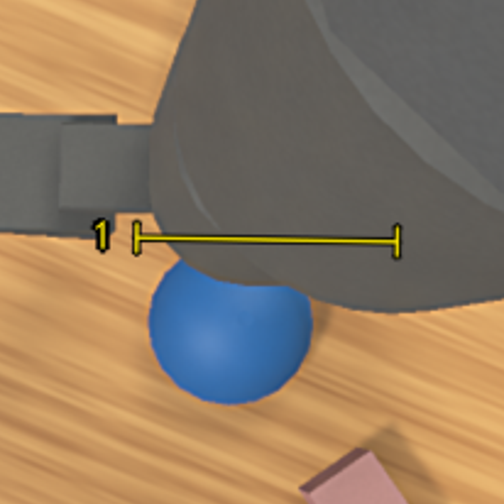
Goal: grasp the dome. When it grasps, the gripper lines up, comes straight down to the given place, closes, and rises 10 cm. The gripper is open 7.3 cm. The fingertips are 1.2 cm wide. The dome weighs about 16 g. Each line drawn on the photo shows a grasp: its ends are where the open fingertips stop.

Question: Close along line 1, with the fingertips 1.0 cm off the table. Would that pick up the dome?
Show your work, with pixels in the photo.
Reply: Open fingertips: (136, 237) and (397, 241)
Way in: clear.
The fingers overlap it by 0.6 cm from their tips.
They only catch its edge, so the first finger pushes it aside.
Answer: No.
